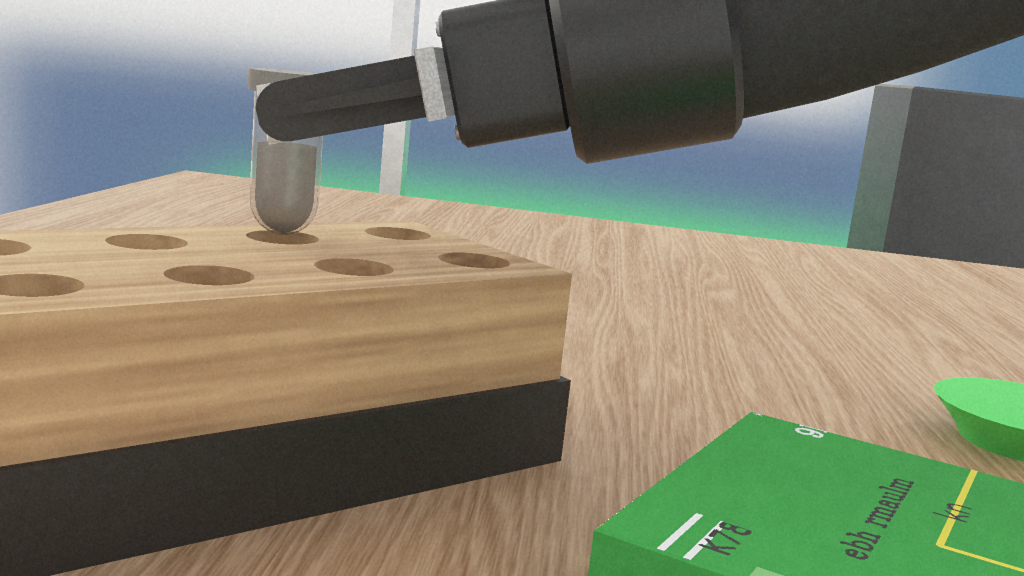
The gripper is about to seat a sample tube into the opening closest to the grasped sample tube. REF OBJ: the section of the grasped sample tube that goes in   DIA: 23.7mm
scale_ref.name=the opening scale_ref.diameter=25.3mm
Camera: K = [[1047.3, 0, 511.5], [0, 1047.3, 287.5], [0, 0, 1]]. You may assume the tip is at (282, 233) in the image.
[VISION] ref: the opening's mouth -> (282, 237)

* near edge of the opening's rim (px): (282, 244)
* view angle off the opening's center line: 79°
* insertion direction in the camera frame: [-0.10, 0.97, 0.22]
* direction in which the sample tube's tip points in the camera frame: [-0.10, 0.97, 0.22]
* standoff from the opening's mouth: 1.2 mm
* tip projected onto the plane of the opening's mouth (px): (282, 237)
